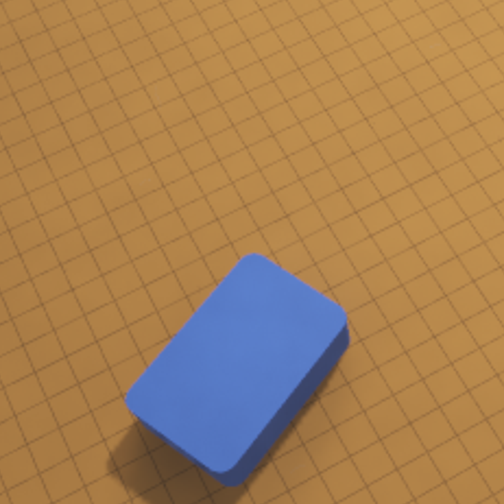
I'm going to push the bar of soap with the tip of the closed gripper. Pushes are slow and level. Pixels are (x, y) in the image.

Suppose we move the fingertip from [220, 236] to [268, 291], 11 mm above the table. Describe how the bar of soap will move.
It slides, and turns clockwise by about 15° (seen from above).
